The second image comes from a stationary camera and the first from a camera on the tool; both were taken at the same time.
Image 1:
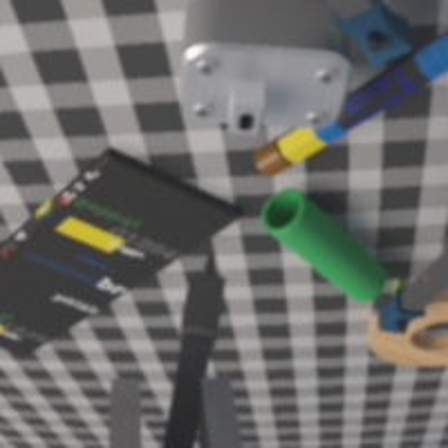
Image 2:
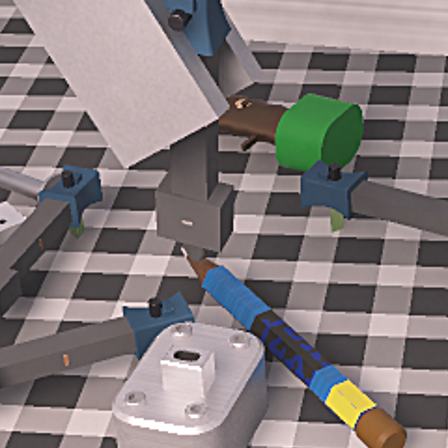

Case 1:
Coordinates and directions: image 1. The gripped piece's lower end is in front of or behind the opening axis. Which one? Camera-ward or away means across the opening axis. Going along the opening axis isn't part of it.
behind
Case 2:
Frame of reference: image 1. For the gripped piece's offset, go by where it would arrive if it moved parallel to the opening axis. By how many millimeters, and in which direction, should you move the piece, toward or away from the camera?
6.5 mm toward the camera
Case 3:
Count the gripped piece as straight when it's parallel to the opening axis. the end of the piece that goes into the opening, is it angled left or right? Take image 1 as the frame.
right
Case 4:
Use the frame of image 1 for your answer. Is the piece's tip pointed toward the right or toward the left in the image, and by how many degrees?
Toward the right, 6.5°
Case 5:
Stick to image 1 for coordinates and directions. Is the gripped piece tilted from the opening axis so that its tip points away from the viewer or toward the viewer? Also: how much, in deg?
toward, 6.8°
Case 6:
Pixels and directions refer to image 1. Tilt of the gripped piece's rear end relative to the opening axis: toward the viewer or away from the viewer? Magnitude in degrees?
away, 6.8°
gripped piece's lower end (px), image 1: [211, 256]
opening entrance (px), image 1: [246, 122]
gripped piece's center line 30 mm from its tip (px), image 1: [185, 407]
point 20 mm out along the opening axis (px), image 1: [245, 203]
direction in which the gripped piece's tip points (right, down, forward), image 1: [0.17, -0.81, 0.56]
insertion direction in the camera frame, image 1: [0.06, -0.75, 0.66]
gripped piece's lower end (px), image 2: [195, 259]
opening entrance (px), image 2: [186, 355]
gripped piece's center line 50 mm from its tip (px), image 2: [192, 27]
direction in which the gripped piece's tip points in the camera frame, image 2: [-0.03, 0.67, 0.74]
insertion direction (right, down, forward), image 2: [0.05, 0.77, 0.63]
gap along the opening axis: 0.0282 m
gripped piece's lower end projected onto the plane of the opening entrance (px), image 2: [207, 378]
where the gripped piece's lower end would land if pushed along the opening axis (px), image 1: [216, 141]
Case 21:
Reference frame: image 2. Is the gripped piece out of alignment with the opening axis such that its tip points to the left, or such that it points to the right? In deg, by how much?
left, 3.8°
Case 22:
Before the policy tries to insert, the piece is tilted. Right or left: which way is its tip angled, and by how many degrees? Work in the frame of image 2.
Left, 3.8 degrees
